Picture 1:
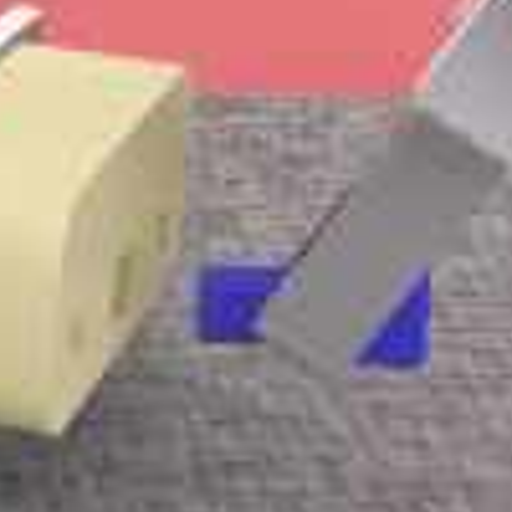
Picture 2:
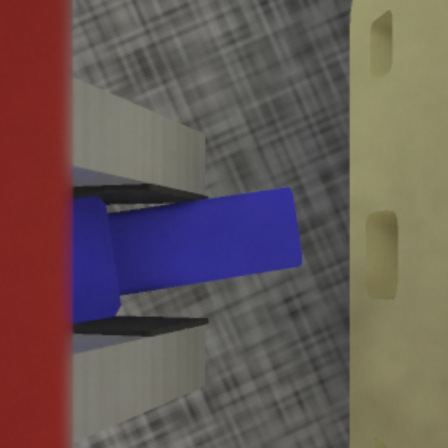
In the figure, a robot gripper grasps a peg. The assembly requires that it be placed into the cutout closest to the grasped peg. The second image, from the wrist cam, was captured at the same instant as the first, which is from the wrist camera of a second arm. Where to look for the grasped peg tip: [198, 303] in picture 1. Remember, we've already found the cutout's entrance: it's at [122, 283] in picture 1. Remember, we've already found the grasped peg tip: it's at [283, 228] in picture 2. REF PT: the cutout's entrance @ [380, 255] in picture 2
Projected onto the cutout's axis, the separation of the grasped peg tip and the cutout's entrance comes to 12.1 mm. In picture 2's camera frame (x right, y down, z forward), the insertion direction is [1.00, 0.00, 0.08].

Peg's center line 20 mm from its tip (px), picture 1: [340, 306]
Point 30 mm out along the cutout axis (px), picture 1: [326, 319]
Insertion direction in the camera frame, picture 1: [-0.91, -0.18, 0.36]
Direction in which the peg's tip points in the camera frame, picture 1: [-0.96, -0.03, 0.27]
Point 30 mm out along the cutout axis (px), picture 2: [133, 255]
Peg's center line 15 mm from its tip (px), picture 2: [162, 246]
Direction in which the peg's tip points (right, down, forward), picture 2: [0.97, -0.15, 0.18]
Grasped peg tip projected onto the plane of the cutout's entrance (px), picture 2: [381, 228]
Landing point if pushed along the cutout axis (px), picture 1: [117, 289]
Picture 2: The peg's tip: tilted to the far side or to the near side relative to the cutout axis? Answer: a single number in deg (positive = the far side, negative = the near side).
+6
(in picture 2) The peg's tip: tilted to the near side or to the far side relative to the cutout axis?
Far side
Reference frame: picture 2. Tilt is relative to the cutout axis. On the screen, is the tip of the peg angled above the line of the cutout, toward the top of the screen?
Yes
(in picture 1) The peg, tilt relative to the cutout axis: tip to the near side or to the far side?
Near side
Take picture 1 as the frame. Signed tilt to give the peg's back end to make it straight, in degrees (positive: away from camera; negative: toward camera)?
-6°
